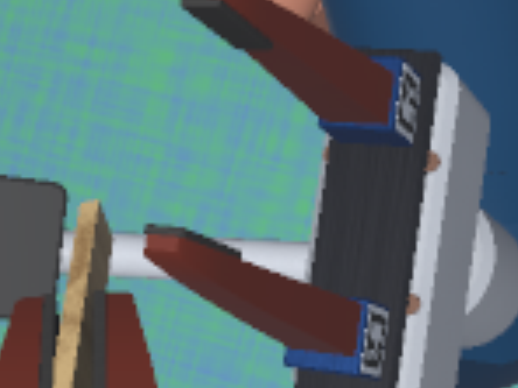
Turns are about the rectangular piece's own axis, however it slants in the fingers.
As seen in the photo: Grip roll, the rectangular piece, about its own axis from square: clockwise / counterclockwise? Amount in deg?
counterclockwise, 13 degrees
